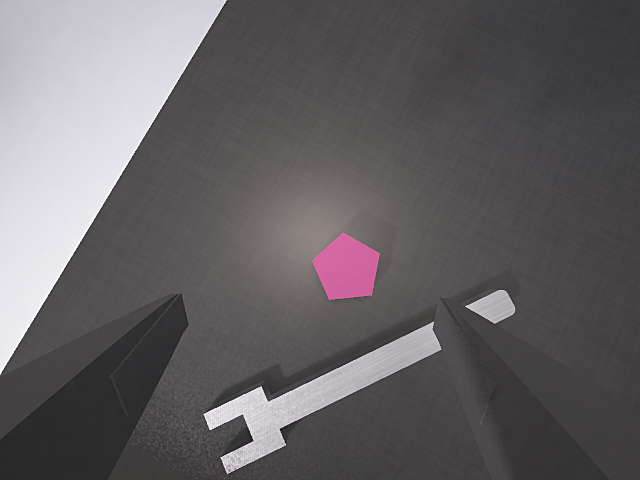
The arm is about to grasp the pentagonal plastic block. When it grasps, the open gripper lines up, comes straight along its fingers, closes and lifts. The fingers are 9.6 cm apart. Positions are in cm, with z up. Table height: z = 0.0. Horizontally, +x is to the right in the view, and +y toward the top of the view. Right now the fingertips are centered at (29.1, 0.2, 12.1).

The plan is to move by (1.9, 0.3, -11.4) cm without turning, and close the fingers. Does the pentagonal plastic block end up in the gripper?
Yes

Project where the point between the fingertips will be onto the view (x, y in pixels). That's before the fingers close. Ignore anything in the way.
(341, 286)

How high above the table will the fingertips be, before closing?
0.7 cm
